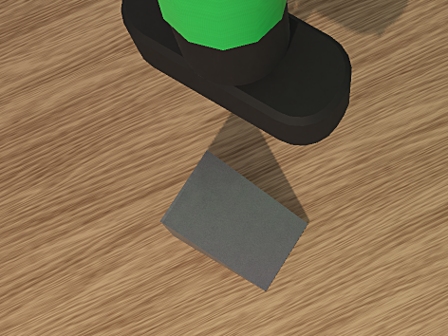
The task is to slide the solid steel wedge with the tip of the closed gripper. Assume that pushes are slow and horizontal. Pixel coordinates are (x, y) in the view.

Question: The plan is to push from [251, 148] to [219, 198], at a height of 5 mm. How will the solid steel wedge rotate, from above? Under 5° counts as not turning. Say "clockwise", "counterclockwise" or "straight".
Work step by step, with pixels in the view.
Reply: In the view, it goes mostly down.
The center of mass is at [224, 217].
The push's line passes left of the center of mass.
Pushing down, left of the center of mass, turns it counterclockwise.
Answer: counterclockwise
